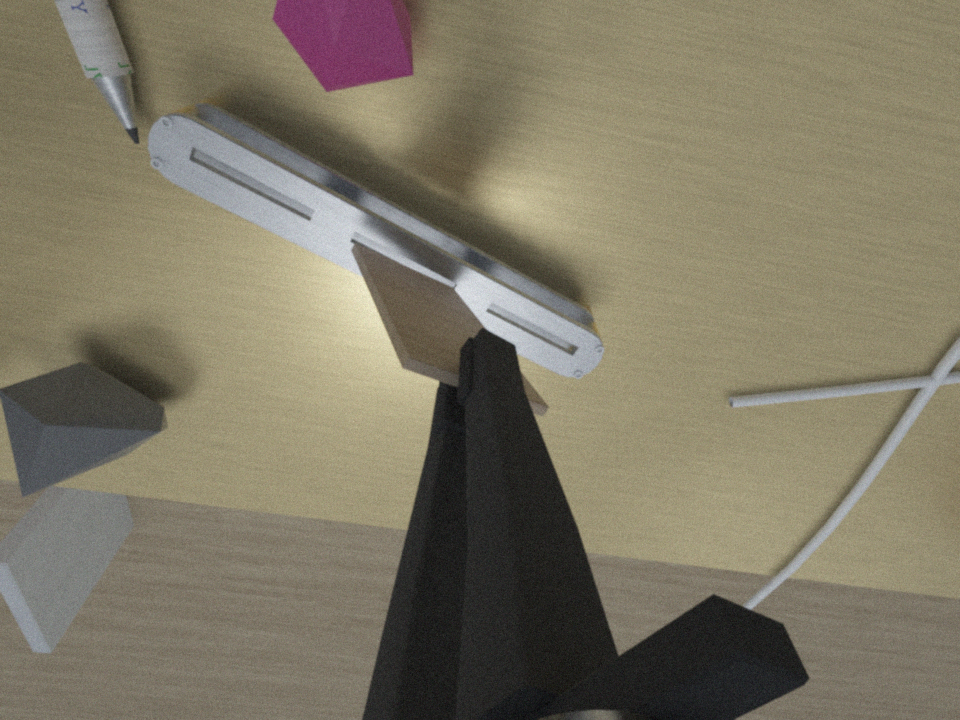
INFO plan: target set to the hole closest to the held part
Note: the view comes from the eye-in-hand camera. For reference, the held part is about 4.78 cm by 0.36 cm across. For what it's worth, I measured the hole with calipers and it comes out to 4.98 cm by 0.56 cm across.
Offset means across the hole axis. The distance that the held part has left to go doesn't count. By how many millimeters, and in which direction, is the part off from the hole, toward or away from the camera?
0.9 mm toward the camera
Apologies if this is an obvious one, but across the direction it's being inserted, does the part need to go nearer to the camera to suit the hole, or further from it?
further
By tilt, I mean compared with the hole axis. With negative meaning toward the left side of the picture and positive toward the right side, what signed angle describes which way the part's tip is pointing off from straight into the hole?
-17°
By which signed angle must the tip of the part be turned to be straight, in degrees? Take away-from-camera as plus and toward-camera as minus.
-11°
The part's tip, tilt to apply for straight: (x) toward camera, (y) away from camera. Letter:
x
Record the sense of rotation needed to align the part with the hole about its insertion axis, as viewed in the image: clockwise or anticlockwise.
anticlockwise
